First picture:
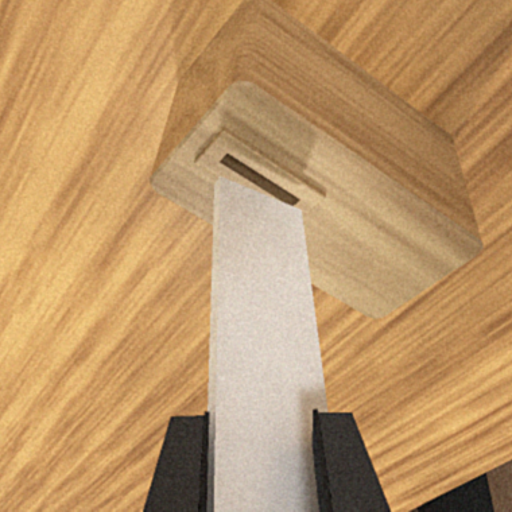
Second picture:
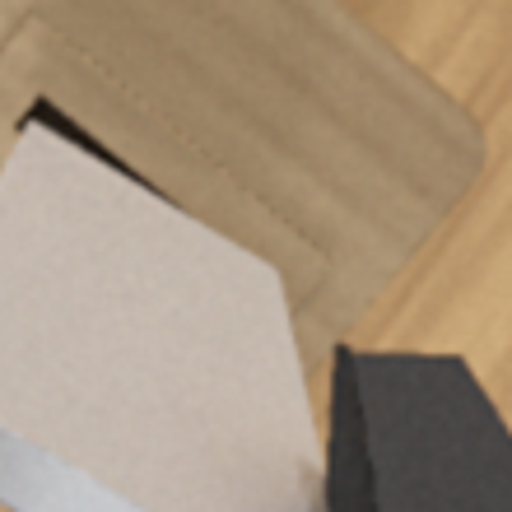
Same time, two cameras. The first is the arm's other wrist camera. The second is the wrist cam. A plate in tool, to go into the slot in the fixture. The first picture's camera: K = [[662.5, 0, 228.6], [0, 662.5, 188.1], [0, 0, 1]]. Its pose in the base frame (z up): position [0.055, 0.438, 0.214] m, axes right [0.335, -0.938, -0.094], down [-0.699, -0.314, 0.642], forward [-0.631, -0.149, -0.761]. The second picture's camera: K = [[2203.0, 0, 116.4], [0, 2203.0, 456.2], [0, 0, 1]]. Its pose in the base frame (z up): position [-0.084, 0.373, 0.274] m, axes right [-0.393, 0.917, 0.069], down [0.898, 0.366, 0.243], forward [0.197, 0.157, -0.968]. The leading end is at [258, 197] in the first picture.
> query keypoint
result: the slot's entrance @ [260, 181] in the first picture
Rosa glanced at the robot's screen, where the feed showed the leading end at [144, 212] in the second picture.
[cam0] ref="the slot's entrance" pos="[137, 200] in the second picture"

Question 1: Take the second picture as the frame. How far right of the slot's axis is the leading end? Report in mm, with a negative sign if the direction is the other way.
0.1
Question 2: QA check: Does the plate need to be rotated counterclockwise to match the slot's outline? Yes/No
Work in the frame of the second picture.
No
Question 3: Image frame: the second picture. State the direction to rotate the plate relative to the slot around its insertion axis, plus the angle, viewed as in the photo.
clockwise, 8°
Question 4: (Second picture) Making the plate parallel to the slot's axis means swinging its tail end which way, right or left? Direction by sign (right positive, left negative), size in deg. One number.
5
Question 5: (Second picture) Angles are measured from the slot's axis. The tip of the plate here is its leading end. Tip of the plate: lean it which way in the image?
Left
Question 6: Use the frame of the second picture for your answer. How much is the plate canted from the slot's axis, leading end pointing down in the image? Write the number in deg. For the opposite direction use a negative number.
-2
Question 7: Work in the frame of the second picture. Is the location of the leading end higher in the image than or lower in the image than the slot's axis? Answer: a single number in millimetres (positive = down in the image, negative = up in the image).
0.1
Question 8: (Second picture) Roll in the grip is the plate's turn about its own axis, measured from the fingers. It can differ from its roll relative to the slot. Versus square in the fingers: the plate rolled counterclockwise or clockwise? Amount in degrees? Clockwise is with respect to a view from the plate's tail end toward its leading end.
clockwise, 30 deg
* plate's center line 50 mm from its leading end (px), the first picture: [265, 333]
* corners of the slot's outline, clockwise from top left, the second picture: [40, 92], [259, 271], [231, 305], [12, 127]
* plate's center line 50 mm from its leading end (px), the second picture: [135, 324]
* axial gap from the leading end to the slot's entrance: 7.6 mm
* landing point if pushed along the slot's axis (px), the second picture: [138, 201]
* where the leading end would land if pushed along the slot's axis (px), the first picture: [260, 180]
